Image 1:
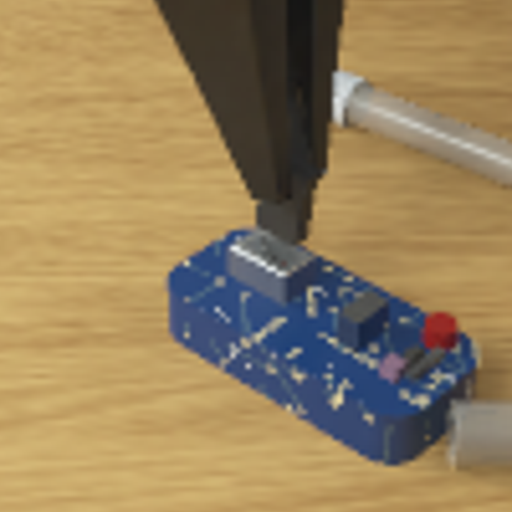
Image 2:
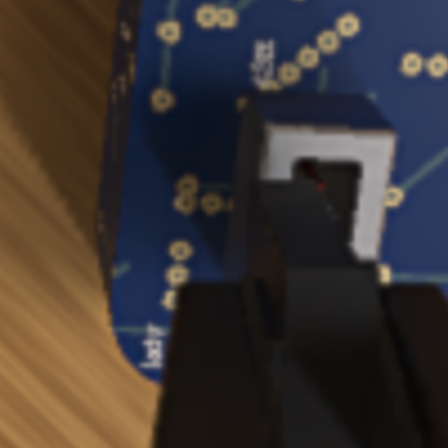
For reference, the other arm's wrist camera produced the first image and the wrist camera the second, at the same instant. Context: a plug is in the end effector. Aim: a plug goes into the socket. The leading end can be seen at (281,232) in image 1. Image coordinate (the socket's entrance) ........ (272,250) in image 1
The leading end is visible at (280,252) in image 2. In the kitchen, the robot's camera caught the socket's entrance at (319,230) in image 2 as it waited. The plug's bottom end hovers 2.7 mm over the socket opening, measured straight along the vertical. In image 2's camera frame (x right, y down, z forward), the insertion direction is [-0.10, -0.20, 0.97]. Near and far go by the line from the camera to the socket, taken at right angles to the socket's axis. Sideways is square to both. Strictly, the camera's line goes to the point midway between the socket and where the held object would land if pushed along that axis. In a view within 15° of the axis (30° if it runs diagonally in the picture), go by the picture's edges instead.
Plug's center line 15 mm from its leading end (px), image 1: (289,178)
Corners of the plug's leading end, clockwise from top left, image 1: (253,226), (268,216), (308,238), (294,248)
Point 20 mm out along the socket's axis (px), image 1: (274,177)
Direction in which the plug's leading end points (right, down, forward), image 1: [-0.18, 0.73, 0.66]
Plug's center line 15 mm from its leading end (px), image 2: (317,340)
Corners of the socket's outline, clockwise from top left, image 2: (293,156), (364,160), (344,301), (274,298)
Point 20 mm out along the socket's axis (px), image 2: (396,366)
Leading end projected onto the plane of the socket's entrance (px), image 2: (272,236)
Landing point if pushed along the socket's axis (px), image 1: (280,241)
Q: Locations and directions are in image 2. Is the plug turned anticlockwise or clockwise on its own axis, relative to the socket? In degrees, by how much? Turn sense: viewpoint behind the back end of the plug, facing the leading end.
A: Anticlockwise, 4.1 degrees
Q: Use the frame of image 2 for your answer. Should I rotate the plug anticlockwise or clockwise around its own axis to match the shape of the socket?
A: Clockwise
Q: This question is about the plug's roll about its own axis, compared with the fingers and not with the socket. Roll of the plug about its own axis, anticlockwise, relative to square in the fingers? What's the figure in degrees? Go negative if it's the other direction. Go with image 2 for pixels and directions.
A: 0.0
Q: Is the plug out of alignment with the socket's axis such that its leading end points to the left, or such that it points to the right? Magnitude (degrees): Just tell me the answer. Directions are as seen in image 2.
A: Right, 1.0 degrees
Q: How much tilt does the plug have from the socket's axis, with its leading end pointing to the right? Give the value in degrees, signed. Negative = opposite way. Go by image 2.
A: 1.0
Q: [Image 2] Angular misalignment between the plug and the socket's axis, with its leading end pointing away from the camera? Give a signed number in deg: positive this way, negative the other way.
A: 5.4
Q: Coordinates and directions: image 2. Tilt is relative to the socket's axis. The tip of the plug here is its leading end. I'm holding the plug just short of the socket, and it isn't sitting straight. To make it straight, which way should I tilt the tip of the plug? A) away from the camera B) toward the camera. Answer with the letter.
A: B
